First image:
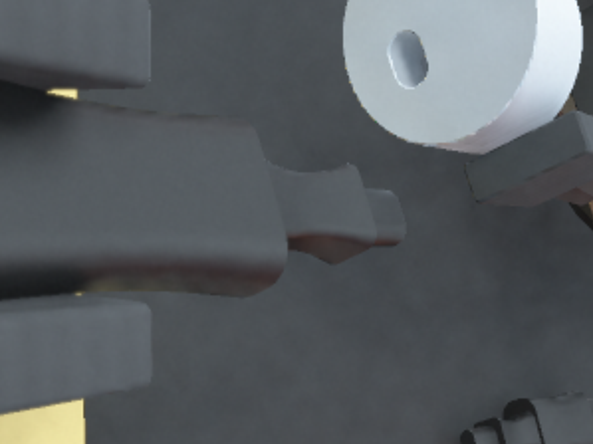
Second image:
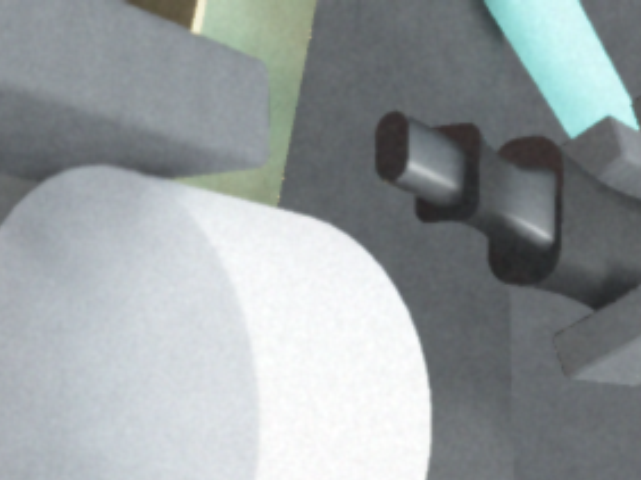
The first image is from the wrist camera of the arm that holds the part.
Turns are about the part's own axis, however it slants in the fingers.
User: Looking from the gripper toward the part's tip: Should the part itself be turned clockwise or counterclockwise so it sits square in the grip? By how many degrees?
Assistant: 24° clockwise
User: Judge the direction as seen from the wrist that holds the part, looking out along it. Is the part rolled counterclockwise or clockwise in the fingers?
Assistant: Counterclockwise
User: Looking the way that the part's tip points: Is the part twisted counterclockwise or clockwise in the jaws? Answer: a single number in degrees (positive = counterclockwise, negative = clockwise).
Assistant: +24
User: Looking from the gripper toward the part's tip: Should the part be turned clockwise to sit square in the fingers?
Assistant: Yes
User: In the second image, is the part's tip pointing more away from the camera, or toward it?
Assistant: Toward
